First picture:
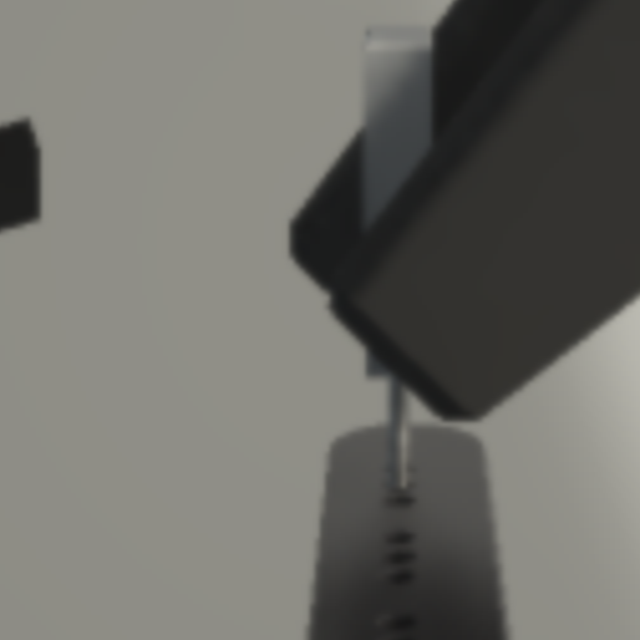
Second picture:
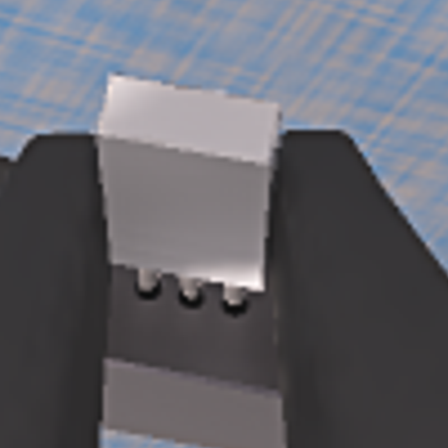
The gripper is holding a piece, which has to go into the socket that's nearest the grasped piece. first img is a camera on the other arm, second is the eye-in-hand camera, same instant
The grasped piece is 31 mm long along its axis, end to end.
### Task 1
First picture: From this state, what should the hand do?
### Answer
It's lined up and straight, so slide it straight in.
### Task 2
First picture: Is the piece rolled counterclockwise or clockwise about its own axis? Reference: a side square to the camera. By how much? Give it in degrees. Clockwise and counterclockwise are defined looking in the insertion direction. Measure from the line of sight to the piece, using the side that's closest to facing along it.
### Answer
0.2° clockwise
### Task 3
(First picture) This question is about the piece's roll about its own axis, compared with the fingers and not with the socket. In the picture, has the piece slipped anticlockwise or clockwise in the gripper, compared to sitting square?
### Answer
clockwise
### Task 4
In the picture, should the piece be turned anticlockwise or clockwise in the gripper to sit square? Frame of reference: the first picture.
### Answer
anticlockwise
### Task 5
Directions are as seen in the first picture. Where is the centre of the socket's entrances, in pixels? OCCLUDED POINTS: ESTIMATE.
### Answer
x=398, y=484
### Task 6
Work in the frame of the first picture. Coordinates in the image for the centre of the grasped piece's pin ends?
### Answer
x=398, y=469
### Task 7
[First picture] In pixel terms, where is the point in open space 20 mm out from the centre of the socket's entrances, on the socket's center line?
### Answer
x=397, y=208
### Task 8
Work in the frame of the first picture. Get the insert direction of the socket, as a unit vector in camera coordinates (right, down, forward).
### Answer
[0.00, 0.98, 0.21]
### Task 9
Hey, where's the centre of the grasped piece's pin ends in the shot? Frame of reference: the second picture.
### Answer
x=191, y=289
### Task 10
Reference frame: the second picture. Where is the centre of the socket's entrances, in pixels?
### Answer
x=192, y=294
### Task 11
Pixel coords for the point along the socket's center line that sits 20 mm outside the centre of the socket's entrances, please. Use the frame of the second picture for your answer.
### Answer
x=191, y=191
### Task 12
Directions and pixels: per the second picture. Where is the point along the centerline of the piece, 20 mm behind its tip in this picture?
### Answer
x=190, y=184
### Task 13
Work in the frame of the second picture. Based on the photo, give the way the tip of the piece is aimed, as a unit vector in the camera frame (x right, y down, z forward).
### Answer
[-0.01, 0.57, 0.82]
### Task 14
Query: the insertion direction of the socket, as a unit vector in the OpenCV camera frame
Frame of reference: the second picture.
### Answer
[-0.01, 0.57, 0.82]
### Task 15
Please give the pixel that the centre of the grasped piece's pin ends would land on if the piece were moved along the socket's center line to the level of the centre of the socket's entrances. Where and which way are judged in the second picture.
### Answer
x=191, y=294
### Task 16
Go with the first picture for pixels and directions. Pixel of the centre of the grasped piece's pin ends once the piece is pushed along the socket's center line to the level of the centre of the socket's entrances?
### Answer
x=398, y=484
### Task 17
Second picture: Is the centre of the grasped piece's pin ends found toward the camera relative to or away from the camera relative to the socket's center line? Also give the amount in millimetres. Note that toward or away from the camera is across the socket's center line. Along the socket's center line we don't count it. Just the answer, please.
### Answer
0 mm
